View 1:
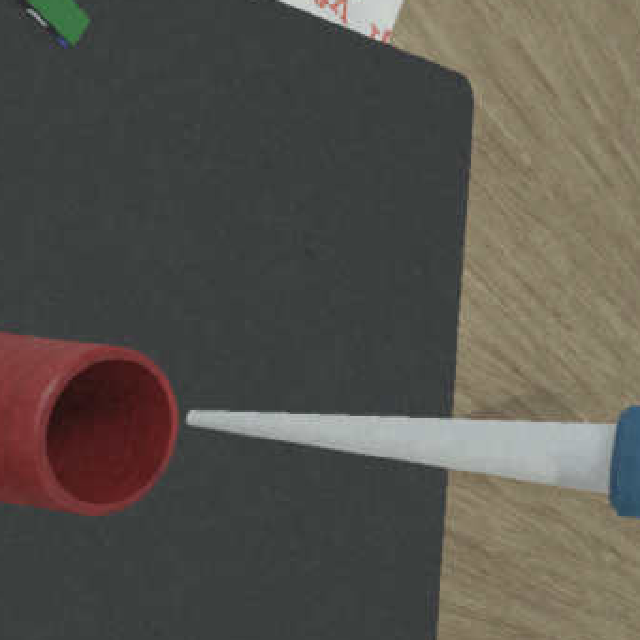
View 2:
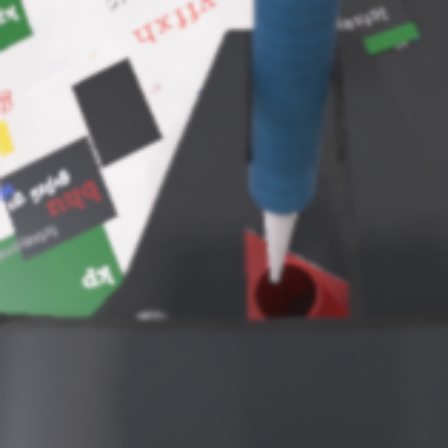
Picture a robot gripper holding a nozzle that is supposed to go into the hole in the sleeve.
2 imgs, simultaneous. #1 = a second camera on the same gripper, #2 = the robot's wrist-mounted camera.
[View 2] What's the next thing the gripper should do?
Swing the nozzle's rear end 12° left and 12° toward the bottom of the picture, pivoting on its leading end. Then push it straight in.
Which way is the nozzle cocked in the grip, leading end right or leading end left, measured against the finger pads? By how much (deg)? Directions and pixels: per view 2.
0°
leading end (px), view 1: (191, 418)
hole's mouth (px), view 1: (112, 431)
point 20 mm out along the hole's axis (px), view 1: (273, 453)
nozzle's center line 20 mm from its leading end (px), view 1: (383, 436)
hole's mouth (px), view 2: (285, 293)
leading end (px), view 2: (275, 278)
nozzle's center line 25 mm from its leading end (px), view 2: (278, 234)
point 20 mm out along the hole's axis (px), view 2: (270, 279)
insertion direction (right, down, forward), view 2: [0.22, 0.47, 0.85]
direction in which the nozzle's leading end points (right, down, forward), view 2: [0.00, 0.66, 0.75]
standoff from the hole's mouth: 8.7 mm
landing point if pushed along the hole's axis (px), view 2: (281, 284)
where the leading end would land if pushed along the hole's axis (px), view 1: (122, 408)
